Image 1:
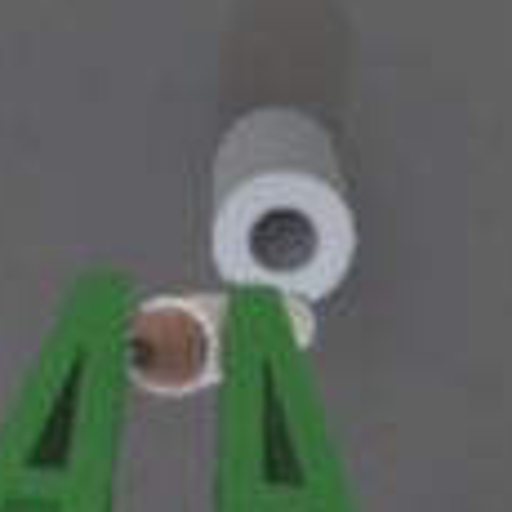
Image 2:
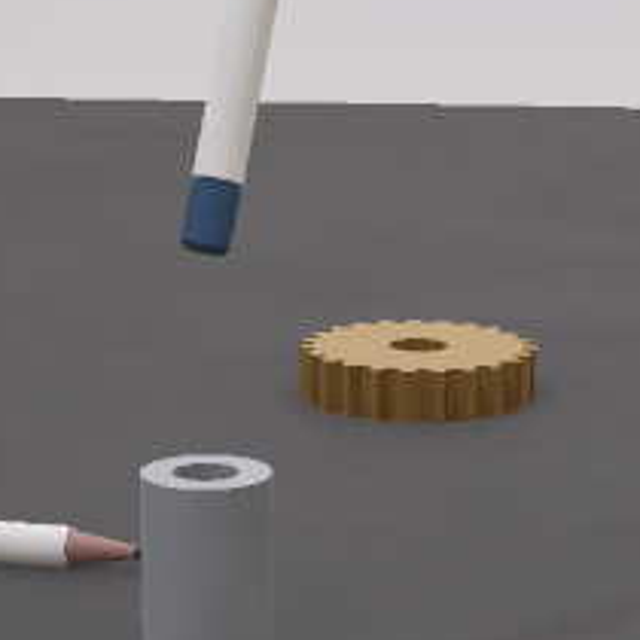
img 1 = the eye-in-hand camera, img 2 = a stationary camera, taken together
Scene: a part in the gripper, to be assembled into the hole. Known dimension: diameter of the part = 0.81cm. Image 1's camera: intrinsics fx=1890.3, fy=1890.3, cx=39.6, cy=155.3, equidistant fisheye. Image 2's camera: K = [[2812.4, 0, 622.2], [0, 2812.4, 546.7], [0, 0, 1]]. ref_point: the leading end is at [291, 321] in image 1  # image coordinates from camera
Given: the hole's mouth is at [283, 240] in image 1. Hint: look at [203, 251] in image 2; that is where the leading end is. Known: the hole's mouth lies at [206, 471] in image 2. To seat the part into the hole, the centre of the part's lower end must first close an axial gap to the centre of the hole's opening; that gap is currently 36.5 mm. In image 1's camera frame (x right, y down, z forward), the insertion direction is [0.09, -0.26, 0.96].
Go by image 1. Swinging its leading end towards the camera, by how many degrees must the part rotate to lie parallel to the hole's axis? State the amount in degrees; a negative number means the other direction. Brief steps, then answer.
Leading end at [291, 321]
50 mm back along its center line: [243, 331]
If it were straight, that would be at [305, 476]
The difference has a component of 139.6 px towards the camera
At about 8.44 px/mm, that's 139.6 / 8.44 = 16.5 mm
Its rear end leans asin(16.5 / 50) = 19° that way, so its leading end points away from the camera
Answer: +19
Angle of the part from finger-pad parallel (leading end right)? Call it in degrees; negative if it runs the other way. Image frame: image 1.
+9
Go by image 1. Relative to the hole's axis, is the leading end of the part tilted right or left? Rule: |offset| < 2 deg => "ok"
Right
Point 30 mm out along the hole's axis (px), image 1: [289, 305]
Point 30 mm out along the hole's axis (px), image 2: [203, 291]
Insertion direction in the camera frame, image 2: [-0.03, 0.96, 0.29]
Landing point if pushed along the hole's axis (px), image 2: [206, 472]
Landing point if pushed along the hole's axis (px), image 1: [283, 240]
